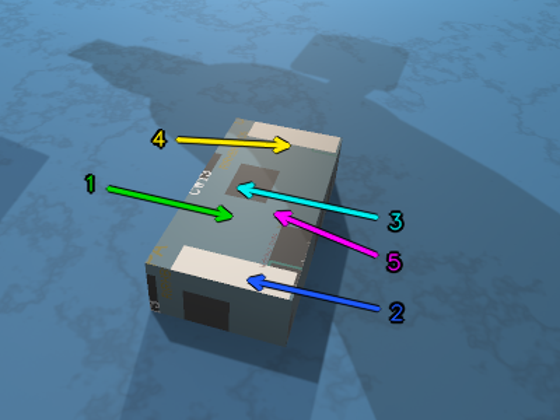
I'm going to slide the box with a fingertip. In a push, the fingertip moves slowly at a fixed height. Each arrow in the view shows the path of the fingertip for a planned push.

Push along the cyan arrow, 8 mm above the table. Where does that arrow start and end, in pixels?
From (376, 217) to (240, 188)

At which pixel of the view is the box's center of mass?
(257, 214)

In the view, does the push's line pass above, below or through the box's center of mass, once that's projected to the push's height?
Above it

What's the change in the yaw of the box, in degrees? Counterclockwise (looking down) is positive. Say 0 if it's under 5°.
45
